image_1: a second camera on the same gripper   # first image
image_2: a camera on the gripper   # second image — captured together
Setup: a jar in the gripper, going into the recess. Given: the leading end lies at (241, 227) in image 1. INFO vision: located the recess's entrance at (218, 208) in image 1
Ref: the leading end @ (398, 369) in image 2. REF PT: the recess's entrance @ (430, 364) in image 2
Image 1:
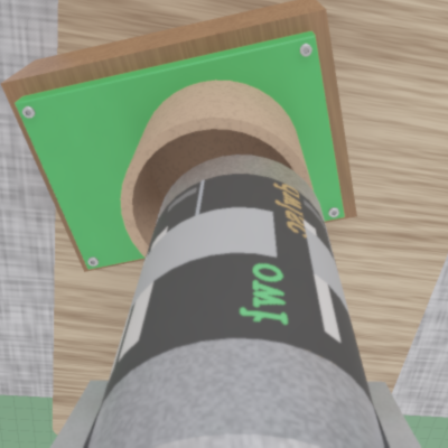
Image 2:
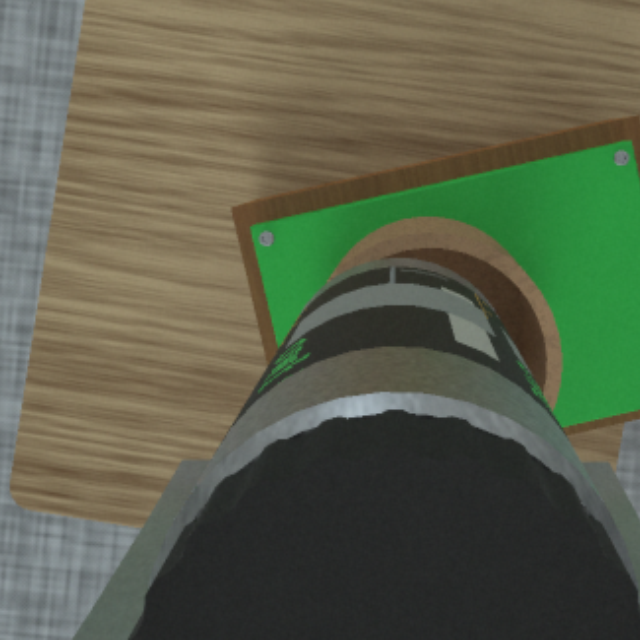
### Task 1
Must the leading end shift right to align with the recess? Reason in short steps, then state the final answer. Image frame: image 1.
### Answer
Leading end at (241, 227), recess at (218, 208)
Gap along the axis ≈ 12.1 mm
Pushed straight in, it lands at (240, 212)
Its miss has a component of 22.6 px right
Scale that way ≈ 2.4 px/mm
Offset = 22.6 / 2.4 = 9.4 mm
Final answer: no

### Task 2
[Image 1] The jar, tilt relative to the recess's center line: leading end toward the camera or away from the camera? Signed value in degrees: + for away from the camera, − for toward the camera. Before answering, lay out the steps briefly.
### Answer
If it were straight, the jar would be seen about 31° from end-on
It's seen about 31° from end-on
Its back end leans 31 - 31 = 0°
Final answer: 0

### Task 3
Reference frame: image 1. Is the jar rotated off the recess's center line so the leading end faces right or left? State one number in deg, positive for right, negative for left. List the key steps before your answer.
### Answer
Leading end at (241, 227)
50 mm back along its center line: (239, 312)
If it were straight, that would be at (243, 312)
The difference has a component of 3.2 px left
At about 3.22 px/mm, that's 3.2 / 3.22 = 1.0 mm
Its back end leans asin(1.0 / 50) = 1° that way, so its leading end points right
Final answer: 1

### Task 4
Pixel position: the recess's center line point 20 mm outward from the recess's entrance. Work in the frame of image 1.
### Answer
(216, 234)

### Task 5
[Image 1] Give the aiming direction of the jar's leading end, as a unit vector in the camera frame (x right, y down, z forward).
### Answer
[-0.02, -0.44, 0.90]

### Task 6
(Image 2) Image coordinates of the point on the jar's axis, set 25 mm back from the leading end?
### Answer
(398, 398)

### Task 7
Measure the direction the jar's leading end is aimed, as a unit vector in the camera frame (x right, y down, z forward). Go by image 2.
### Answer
[-0.03, -0.03, 1.00]

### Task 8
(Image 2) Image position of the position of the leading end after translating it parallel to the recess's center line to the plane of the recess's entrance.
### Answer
(399, 357)
